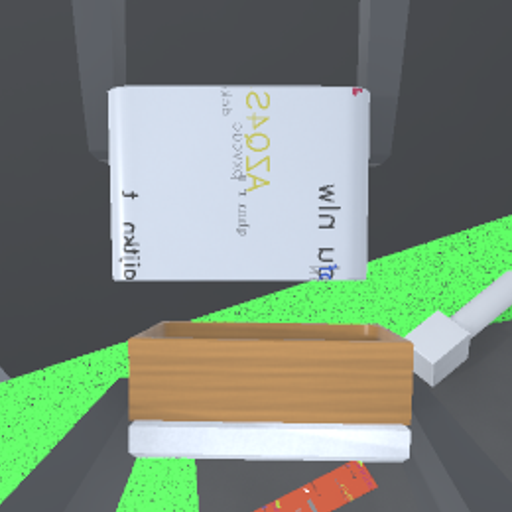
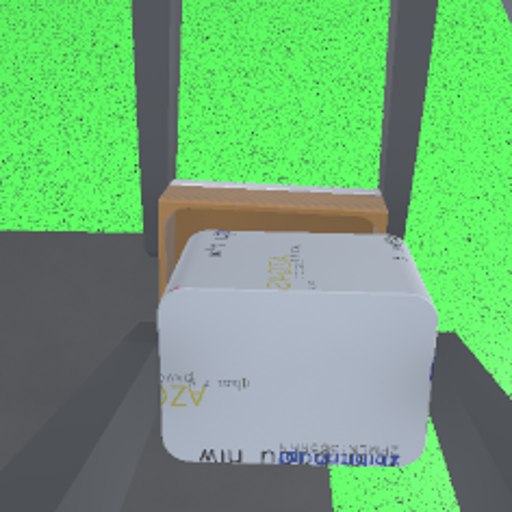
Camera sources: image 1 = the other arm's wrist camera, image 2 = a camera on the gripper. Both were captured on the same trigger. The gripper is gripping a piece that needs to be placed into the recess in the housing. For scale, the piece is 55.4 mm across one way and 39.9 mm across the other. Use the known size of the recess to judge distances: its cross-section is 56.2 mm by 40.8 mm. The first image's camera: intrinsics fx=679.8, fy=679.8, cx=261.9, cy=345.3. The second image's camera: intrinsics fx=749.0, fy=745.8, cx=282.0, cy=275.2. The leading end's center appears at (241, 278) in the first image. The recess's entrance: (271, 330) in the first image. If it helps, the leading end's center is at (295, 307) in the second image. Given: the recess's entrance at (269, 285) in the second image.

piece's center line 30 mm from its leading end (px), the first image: (240, 149)
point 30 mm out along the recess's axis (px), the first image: (272, 202)
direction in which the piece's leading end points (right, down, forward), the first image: [0.00, 0.99, 0.12]
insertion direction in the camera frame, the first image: [-0.01, 0.99, 0.12]
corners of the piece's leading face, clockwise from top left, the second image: (184, 229), (411, 234), (399, 380), (188, 374)
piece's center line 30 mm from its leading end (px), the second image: (295, 361)
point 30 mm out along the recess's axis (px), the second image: (263, 331)
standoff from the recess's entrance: 0.0122 m
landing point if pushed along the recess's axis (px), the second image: (296, 290)
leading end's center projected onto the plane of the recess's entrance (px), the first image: (241, 329)

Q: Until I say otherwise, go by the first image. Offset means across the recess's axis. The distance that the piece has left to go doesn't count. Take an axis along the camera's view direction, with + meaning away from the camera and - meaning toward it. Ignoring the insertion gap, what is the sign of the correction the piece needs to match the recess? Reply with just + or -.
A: -
